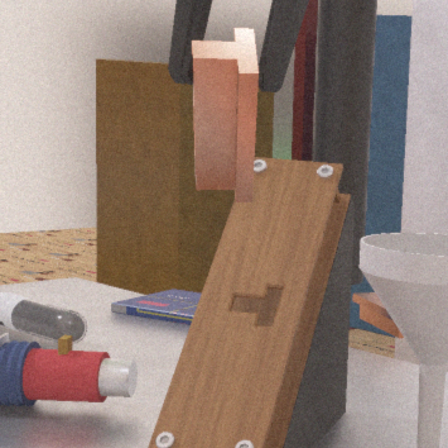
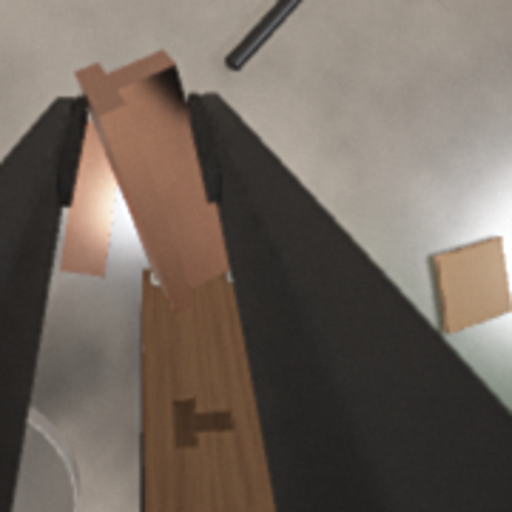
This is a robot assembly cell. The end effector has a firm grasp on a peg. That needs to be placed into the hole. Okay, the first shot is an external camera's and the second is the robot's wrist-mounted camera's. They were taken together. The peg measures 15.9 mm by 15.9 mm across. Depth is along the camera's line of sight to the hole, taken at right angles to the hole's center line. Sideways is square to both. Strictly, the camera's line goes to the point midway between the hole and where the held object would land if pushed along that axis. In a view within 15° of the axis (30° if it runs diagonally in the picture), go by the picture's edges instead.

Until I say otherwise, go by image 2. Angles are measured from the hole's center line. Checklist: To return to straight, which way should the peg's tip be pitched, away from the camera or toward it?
The tip should be pitched 3.7° toward the camera.
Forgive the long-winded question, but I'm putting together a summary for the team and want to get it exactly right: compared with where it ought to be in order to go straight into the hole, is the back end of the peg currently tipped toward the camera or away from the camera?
Toward
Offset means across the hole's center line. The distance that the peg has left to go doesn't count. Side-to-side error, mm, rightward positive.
-7.0 mm
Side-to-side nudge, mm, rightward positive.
7.0 mm
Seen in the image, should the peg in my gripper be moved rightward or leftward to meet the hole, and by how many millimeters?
Rightward, 7.0 mm
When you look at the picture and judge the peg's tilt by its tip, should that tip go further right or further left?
The tip should go further left.
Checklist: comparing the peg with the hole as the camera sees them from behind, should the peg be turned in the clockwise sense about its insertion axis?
Yes
